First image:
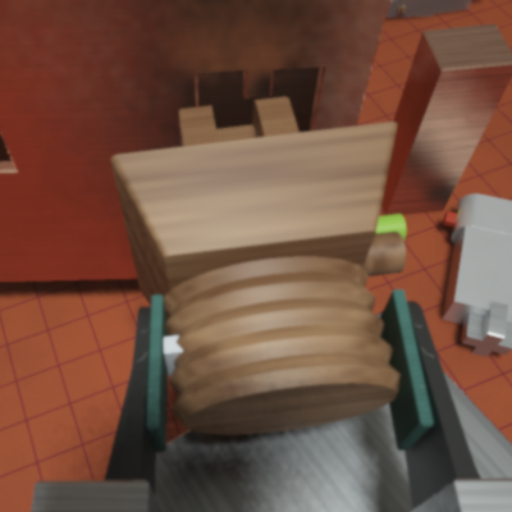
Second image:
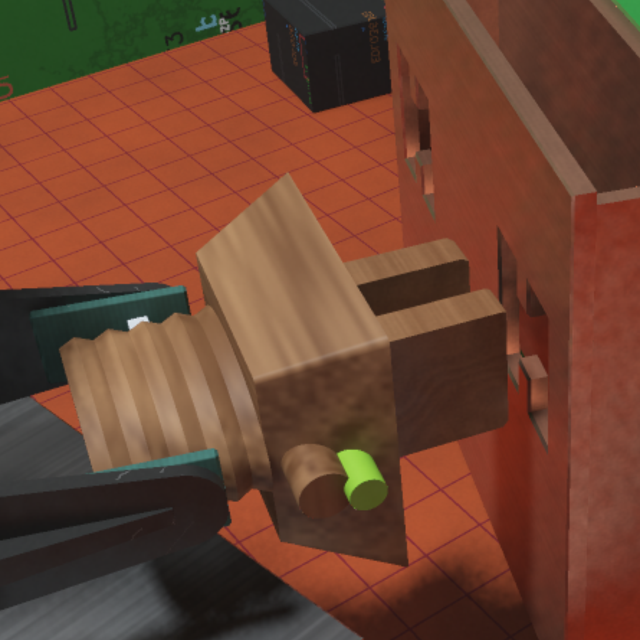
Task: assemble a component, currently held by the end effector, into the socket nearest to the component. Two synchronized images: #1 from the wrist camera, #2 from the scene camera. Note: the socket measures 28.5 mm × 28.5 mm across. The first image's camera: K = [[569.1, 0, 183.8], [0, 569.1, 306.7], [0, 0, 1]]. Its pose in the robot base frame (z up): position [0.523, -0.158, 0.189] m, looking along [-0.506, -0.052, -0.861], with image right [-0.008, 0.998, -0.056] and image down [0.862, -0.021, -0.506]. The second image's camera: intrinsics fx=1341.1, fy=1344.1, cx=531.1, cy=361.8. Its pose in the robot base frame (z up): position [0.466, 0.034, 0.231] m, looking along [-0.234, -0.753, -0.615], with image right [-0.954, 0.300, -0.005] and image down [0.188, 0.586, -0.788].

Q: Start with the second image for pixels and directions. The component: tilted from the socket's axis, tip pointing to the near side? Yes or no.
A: no
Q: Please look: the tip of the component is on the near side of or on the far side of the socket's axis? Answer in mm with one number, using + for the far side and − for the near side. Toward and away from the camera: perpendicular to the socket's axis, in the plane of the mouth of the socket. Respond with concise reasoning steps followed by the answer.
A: The second image: tip at (481, 330), socket at (522, 339)
The first image: tip at (232, 142), socket at (256, 121)
Let g be the gap along the axis, d the offset away from the second image's camera, and s the offset downward in the second image
s ≈ -2.9 mm
In the second image it looks 6.9 mm out along the axis: 0.97 g + 0.23 d = 6.9
In the first image it looks -6.3 mm across the axis (right is positive): -0.86 d + 0.52 s = -6.3
Solving: g = 5.8 mm, d = 5.6 mm
Answer: 5.6
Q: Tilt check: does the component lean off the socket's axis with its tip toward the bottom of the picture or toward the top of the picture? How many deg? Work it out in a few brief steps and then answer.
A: Tip at (481, 330)
50 mm back along its center line: (204, 404)
If it were straight, that would be at (198, 383)
The difference has a component of 20.9 px toward the bottom of the picture
At about 5.94 px/mm, that's 20.9 / 5.94 = 3.5 mm
Its tail end leans asin(3.5 / 50) = 4° that way, so its tip points toward the top of the picture
Answer: 4° up
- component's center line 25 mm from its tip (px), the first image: (248, 221)
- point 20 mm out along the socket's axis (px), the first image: (261, 181)
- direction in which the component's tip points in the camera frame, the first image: [-0.11, -0.85, 0.51]
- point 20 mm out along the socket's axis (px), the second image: (411, 360)
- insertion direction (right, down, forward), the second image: [0.95, -0.19, 0.23]
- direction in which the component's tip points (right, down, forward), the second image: [0.91, -0.25, 0.32]
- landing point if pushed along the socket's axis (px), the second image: (512, 324)
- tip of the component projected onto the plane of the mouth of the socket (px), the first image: (231, 125)
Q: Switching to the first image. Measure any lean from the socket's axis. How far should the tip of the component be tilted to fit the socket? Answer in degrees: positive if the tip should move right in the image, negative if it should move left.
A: +7°
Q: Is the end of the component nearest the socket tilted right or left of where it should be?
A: left
